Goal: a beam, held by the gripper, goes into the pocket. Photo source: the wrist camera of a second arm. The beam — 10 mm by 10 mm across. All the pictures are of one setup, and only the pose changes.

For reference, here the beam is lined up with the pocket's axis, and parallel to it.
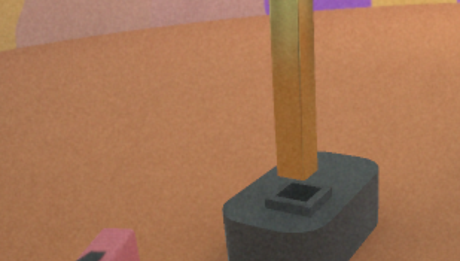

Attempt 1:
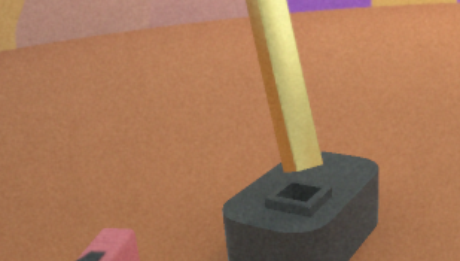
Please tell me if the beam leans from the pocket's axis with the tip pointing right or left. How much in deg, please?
11° right
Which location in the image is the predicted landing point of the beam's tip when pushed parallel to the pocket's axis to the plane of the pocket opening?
[304, 193]
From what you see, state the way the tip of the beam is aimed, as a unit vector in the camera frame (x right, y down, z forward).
[0.22, 0.97, 0.08]
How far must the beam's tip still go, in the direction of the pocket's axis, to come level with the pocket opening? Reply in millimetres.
9.0 mm

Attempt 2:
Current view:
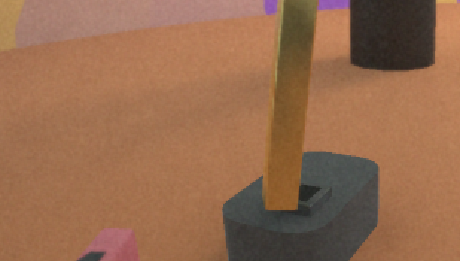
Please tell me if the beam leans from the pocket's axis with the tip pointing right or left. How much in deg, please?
7° left
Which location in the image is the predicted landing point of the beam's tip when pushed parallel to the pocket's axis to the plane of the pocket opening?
[279, 206]
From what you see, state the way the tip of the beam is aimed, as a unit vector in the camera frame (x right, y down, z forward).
[-0.12, 0.92, 0.37]
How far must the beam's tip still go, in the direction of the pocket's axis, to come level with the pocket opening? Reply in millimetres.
1.4 mm

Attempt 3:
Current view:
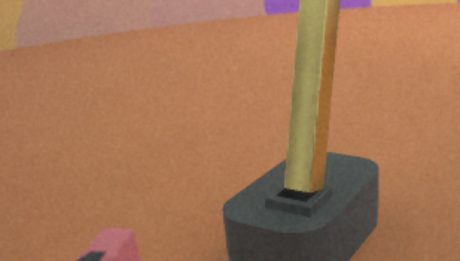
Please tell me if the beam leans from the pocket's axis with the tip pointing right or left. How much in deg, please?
7° left
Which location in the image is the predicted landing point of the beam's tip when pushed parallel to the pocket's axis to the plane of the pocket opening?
[304, 192]
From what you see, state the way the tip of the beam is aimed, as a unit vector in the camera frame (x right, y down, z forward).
[-0.09, 0.99, 0.14]
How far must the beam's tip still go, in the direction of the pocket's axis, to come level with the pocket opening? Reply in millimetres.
1.5 mm

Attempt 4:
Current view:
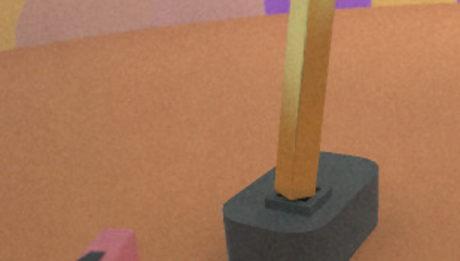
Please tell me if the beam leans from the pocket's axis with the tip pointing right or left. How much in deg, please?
7° left
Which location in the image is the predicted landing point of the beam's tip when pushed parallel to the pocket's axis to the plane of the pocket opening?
[294, 194]
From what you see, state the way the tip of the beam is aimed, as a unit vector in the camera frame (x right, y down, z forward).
[-0.11, 0.95, 0.30]
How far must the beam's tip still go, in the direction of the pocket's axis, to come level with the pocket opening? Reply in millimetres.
0.9 mm
